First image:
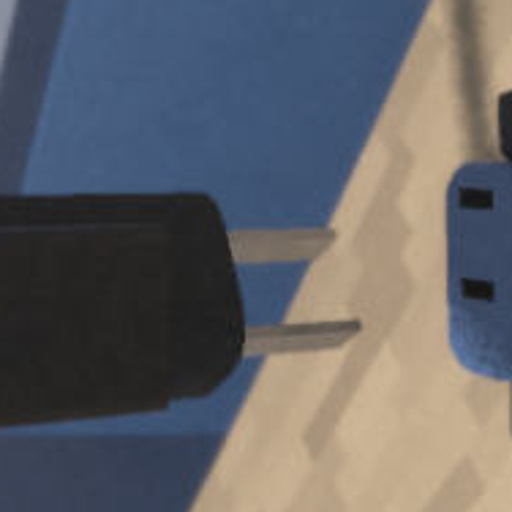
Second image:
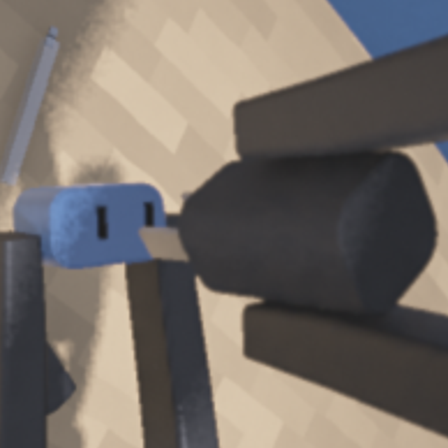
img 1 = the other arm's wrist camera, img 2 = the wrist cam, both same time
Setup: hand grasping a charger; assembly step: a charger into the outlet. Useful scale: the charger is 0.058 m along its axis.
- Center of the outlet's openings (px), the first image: [476, 244]
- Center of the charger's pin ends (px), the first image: [339, 288]
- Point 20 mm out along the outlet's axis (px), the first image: [355, 255]
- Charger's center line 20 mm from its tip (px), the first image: [195, 296]
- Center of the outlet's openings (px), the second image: [126, 220]
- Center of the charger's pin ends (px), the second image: [167, 223]
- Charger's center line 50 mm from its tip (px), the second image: [356, 231]
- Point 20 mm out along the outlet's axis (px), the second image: [177, 223]
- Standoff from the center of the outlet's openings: 22.3 mm
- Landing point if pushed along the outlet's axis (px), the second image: [111, 220]
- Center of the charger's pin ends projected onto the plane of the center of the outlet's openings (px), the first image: [475, 273]
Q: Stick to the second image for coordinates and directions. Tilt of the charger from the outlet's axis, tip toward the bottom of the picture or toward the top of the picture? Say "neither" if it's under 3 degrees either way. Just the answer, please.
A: neither
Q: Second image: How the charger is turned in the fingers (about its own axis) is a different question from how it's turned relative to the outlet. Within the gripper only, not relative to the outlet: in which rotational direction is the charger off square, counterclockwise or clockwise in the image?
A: Counterclockwise
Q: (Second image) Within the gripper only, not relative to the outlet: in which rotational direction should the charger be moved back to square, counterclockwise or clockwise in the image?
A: Clockwise
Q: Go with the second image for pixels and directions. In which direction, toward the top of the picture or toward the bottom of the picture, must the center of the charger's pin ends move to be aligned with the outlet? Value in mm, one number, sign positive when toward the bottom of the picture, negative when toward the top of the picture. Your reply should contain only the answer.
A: -0.2
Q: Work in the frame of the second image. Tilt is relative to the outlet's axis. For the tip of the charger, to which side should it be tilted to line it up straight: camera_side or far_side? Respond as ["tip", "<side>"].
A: ["tip", "far_side"]
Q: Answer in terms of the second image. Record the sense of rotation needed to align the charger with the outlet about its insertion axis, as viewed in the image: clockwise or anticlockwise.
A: clockwise
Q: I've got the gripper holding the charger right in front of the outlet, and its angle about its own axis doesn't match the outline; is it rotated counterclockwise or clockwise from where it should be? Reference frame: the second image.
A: It's rotated 30° counterclockwise from where it should be.
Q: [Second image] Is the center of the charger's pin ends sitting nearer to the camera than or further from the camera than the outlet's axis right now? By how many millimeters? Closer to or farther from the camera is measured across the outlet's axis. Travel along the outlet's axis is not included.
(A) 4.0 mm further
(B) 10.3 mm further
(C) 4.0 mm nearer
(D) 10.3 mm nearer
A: C
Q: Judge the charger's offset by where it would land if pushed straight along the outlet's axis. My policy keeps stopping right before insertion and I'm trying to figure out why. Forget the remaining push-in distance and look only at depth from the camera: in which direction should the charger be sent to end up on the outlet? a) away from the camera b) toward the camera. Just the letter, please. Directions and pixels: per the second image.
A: a
